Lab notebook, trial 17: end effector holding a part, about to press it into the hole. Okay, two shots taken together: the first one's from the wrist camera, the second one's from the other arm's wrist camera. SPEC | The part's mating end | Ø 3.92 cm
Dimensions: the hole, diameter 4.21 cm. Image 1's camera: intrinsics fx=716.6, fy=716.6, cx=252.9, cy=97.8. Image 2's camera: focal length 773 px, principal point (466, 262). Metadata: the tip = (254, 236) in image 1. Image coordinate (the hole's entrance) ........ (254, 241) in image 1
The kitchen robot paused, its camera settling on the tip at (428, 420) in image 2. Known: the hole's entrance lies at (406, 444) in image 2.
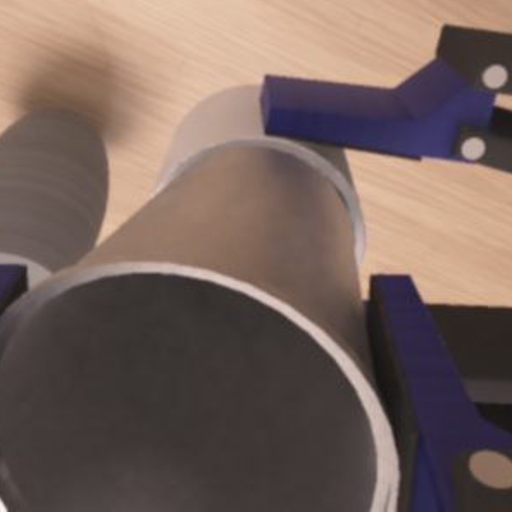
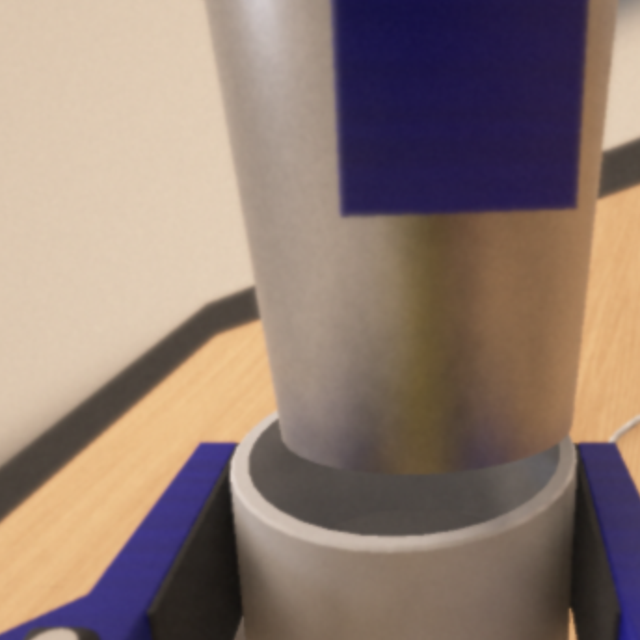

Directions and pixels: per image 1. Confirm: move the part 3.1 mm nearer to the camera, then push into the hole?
No. That move goes the wrong way. Tilt the part's tail end 9° to the right, pivoting on its tip. Move the part 3.1 mm further from the camera. Then guide it straight in.
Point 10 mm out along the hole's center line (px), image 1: (253, 267)
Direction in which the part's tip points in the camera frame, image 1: [0.18, -0.29, 0.94]
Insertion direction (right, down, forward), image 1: [0.01, -0.30, 0.95]
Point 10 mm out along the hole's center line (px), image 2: (404, 376)
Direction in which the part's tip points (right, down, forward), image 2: [0.03, 0.99, 0.10]
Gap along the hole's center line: 3.3 mm
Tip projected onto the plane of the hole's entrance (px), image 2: (428, 442)
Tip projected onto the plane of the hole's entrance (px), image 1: (254, 228)

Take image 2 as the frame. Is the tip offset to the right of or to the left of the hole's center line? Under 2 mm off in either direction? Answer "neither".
Right

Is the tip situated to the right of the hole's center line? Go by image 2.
Yes
